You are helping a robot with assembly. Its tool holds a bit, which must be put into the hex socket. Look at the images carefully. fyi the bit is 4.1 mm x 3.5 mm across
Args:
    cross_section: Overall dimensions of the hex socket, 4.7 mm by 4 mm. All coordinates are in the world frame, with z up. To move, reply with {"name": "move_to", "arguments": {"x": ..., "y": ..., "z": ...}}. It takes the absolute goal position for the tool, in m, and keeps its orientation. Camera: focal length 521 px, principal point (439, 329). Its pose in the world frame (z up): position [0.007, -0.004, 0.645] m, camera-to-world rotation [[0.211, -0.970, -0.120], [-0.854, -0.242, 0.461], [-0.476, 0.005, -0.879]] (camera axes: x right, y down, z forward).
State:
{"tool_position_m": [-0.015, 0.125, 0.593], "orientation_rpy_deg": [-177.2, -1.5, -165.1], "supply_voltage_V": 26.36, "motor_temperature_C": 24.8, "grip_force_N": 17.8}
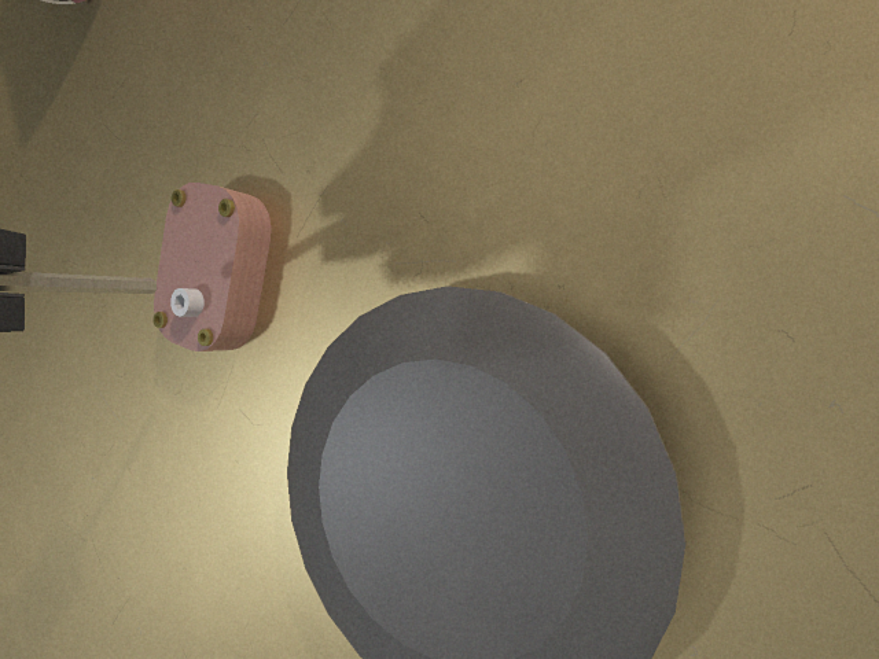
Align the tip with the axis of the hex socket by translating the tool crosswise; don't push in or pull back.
{"name": "move_to", "arguments": {"x": -0.019, "y": 0.127, "z": 0.593}}
